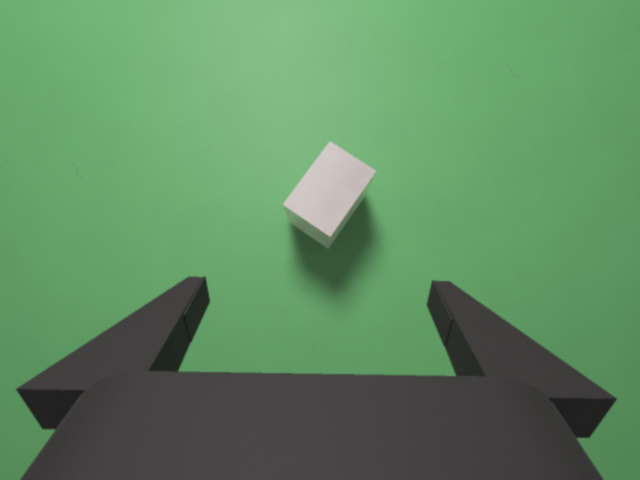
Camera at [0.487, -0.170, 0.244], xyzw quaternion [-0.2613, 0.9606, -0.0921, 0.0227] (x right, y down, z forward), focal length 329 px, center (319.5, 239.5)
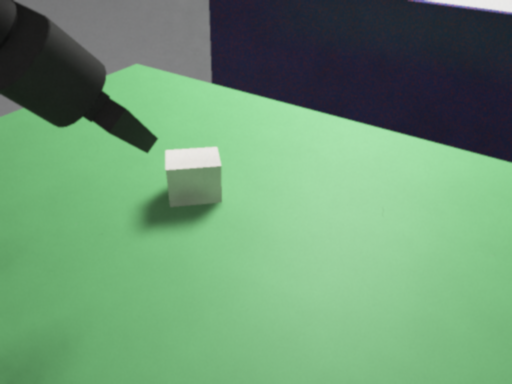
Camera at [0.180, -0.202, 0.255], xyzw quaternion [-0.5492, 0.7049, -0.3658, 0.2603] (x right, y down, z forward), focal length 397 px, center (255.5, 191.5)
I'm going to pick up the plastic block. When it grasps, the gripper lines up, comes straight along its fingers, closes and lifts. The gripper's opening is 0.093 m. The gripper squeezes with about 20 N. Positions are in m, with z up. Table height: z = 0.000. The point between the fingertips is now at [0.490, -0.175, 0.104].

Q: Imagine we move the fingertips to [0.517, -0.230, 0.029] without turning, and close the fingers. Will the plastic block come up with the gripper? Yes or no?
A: Yes
